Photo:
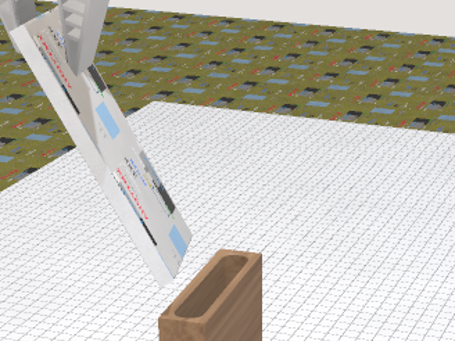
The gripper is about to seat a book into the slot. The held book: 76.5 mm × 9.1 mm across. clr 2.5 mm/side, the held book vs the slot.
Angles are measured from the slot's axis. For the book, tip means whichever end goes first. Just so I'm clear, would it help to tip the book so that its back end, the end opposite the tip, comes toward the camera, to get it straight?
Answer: Yes
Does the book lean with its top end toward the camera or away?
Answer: away
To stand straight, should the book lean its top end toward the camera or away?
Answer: toward
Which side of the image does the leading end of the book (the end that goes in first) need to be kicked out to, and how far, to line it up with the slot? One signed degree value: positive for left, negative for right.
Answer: 28°
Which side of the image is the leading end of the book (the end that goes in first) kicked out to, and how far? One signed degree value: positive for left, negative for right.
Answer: -28°
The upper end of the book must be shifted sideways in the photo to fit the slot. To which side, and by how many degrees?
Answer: Right, 28°
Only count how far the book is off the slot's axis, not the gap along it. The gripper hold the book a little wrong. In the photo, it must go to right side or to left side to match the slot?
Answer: Right side
